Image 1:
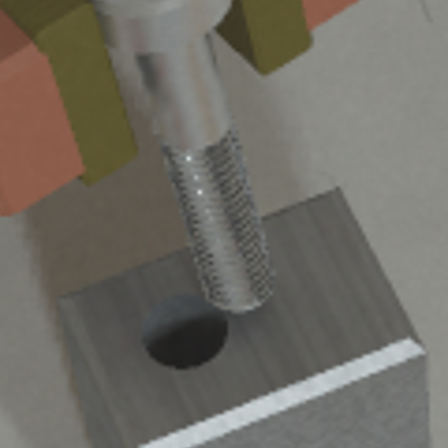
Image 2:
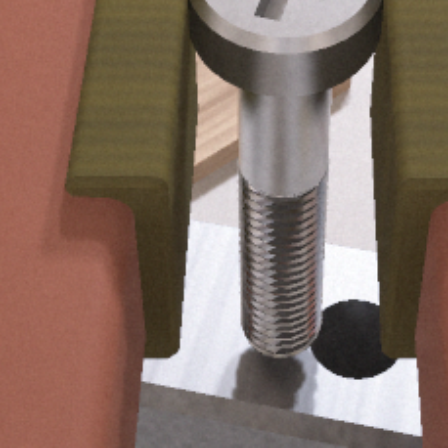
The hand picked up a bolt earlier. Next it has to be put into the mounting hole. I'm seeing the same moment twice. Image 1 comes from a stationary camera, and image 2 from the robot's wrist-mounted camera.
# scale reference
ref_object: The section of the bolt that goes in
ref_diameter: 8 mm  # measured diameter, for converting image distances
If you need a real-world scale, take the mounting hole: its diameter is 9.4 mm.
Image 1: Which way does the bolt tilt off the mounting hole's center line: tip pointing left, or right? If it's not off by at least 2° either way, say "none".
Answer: right

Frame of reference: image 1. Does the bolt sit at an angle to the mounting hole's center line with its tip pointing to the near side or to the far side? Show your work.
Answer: Tip at [240, 285]
30 mm back along its center line: [185, 95]
If it were straight, that would be at [217, 128]
The difference has a component of 41.2 px to the far side
At about 8.27 px/mm, that's 41.2 / 8.27 = 5.0 mm
Its top leans asin(5.0 / 30) = 10° that way, so its tip points to the near side
Answer: near side

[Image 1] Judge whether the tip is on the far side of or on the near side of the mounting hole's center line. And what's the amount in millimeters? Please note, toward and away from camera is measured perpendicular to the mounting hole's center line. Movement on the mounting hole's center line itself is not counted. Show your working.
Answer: Image 1: tip at [240, 285], mounting hole at [184, 331]
Image 2: tip at [281, 321], mounting hole at [356, 338]
Let g be the gap along the axis, d the offset away from image 1's camera, and s the offset to the right in image 1
s ≈ 6.7 mm
In image 1 it looks 3.8 mm out along the axis: 0.51 g + 0.86 d - 0.02 s = 3.8
In image 2 it looks 1.0 mm out along the axis: 0.64 g - 0.71 d + 0.29 s = 1.0
Solving: g = 2.2 mm, d = 3.3 mm
Answer: 3.3 mm to the far side

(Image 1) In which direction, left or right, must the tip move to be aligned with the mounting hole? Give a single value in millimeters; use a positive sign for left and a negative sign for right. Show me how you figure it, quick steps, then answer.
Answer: Tip at [240, 285], mounting hole at [184, 331]
Gap along the axis ≈ 2.1 mm
Pushed straight in, it lands at [241, 295]
Its miss has a component of 62.0 px right
Scale that way ≈ 9.27 px/mm
Offset = 62.0 / 9.27 = 6.7 mm
Answer: 6.7
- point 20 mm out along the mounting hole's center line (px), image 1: [166, 232]
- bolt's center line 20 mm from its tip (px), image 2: [282, 200]
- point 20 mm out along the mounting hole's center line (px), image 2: [363, 186]
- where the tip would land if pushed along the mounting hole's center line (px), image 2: [280, 336]

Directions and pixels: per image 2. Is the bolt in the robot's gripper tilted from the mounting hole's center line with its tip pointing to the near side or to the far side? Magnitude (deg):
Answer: 11° to the far side
